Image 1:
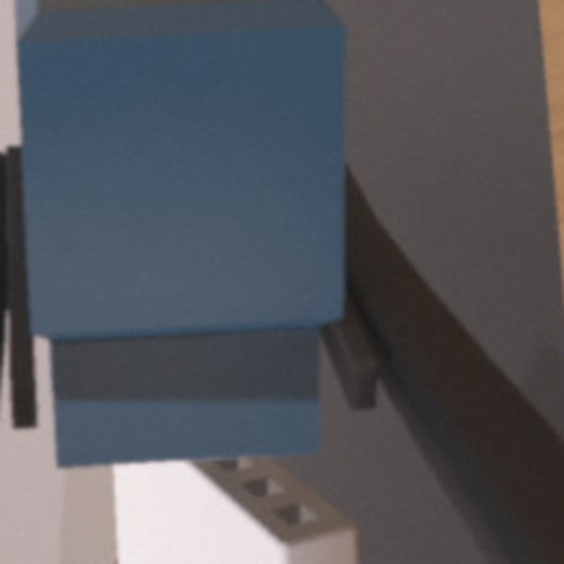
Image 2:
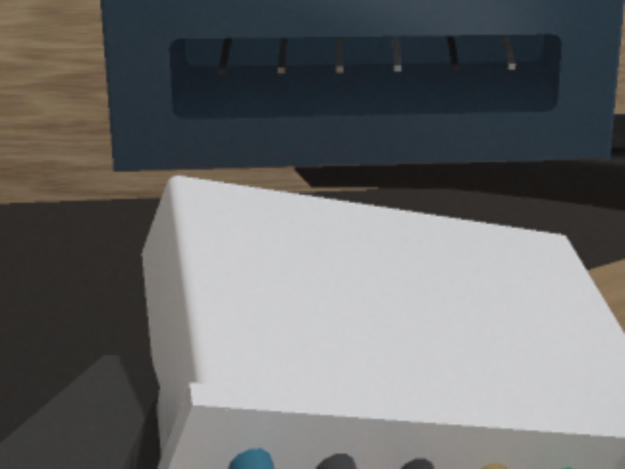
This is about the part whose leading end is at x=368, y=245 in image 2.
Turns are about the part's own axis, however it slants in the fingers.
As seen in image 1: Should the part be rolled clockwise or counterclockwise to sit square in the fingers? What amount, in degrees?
19° clockwise
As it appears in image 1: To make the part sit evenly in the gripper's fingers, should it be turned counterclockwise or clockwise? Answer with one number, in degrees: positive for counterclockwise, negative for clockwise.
-19
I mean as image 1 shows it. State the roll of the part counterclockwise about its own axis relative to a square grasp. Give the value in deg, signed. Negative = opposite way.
19
